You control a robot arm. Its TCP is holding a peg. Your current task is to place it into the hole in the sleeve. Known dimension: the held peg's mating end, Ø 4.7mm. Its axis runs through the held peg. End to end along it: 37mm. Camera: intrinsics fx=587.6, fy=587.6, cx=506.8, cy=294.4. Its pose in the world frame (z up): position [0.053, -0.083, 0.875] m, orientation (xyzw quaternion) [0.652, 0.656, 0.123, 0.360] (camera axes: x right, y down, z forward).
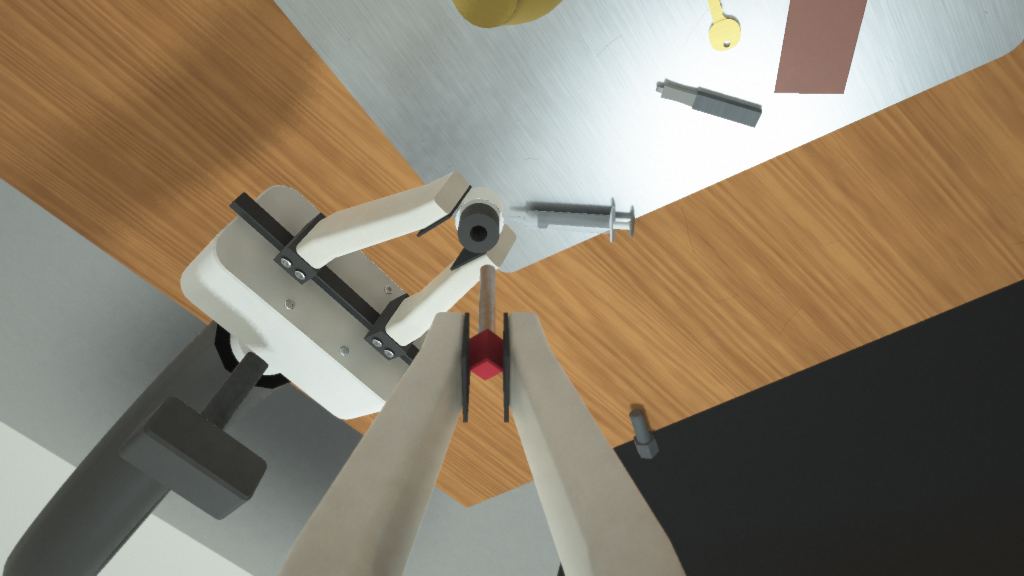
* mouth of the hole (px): [478, 233]
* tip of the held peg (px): [487, 270]
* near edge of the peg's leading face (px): [488, 264]
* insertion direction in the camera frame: [-0.01, -0.46, 0.89]
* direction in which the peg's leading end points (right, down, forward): [-0.01, -0.72, 0.69]
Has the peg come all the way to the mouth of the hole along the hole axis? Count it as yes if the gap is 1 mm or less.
no
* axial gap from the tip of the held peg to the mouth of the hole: 30.6 mm
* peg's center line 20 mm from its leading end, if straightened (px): [486, 301]
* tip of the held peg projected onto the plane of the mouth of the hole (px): [489, 232]
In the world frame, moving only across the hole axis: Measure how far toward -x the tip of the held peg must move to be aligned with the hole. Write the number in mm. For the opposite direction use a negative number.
+0.2
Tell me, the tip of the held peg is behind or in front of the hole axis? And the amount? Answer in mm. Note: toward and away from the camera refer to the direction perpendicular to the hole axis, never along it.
in front, 0.5 mm
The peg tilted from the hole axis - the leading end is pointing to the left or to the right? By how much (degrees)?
left, 1°
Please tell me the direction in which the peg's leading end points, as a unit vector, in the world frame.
[-0.11, -0.31, -0.94]
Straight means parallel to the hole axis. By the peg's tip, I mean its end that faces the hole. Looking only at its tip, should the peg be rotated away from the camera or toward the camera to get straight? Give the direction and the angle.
Away from the camera, 19°
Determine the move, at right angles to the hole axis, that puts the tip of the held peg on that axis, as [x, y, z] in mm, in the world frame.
[-0.2, -3.4, 1.2]
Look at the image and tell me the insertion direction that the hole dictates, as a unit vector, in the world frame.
[0.21, -0.34, -0.92]
